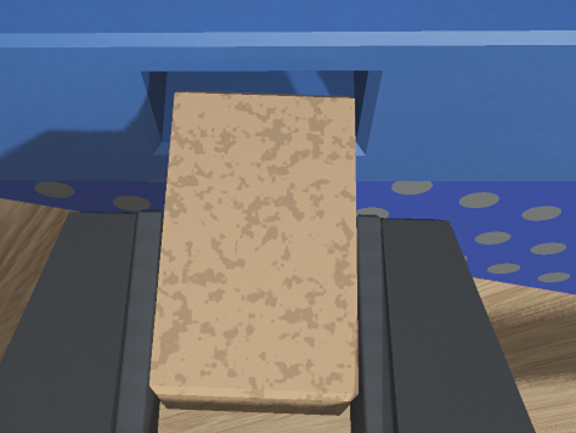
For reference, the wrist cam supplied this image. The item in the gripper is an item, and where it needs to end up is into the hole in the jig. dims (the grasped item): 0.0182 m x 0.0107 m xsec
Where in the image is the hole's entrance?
(256, 117)
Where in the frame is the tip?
(264, 115)
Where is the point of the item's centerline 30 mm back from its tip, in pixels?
(253, 400)
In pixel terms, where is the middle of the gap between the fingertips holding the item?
(258, 234)
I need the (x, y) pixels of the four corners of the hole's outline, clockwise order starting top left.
(138, 77), (369, 76), (356, 150), (161, 150)
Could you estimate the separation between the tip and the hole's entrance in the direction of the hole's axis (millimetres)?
2 mm
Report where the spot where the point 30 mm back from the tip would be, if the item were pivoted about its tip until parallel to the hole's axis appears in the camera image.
(259, 399)
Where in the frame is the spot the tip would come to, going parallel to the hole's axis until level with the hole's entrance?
(264, 98)
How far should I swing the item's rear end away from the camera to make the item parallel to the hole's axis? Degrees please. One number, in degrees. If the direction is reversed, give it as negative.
-1
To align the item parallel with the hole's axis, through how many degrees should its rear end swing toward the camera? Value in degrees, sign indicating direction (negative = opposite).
1
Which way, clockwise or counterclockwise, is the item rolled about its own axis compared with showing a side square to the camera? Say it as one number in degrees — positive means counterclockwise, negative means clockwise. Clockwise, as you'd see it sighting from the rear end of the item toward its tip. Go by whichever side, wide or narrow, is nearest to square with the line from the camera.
0
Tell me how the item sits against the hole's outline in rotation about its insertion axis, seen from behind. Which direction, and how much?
Clockwise, 2 degrees
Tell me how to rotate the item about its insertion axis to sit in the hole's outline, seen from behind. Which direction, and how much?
Counterclockwise, 2 degrees
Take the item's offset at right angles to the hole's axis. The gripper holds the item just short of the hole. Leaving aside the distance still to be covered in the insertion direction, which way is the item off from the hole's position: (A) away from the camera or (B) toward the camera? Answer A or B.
B
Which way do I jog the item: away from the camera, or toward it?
away
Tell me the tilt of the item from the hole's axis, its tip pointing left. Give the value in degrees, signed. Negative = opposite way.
-1
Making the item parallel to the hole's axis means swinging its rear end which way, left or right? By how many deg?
Right, 1 degree
